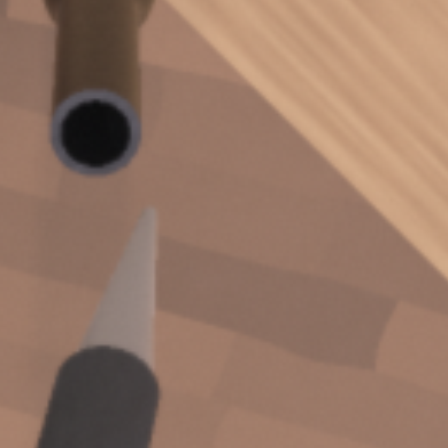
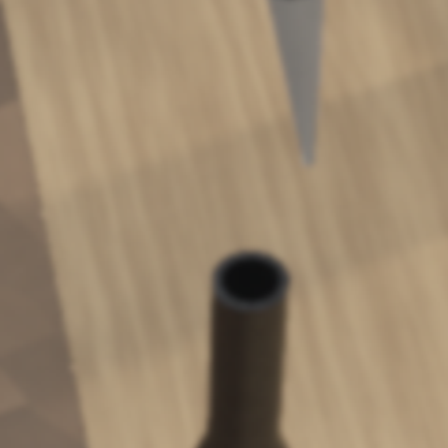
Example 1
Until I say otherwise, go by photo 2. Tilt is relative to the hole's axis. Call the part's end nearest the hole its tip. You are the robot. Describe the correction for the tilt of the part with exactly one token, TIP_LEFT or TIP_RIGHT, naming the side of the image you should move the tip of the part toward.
TIP_LEFT
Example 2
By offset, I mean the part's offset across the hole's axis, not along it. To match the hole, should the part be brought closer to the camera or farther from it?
Farther
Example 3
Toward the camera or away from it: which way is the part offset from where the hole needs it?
Toward
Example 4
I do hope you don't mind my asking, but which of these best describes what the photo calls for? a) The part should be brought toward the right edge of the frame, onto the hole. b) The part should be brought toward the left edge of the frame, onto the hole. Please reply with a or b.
b
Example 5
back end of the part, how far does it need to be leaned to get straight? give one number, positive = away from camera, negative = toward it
-5°
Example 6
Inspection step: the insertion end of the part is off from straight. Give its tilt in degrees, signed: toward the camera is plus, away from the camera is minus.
5°
